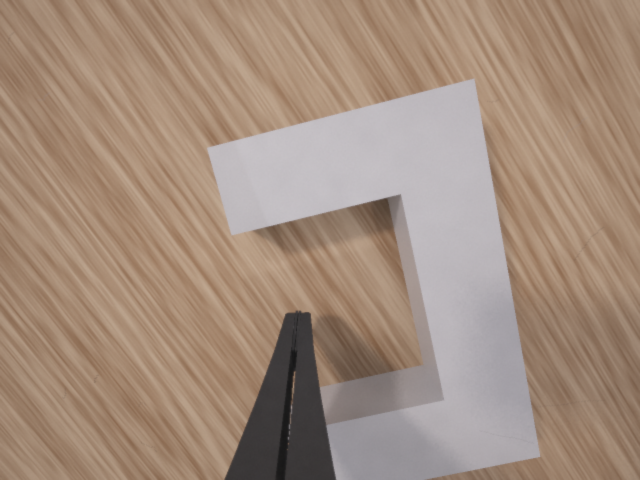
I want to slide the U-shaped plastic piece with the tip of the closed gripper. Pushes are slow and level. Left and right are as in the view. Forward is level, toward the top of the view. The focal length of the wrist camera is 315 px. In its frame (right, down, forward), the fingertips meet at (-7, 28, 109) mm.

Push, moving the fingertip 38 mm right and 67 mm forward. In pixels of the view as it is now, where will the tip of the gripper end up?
(416, 116)

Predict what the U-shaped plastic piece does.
It slides, and turns clockwise by about 20° (seen from above).

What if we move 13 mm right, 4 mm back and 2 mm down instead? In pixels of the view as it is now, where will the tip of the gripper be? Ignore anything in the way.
(337, 329)
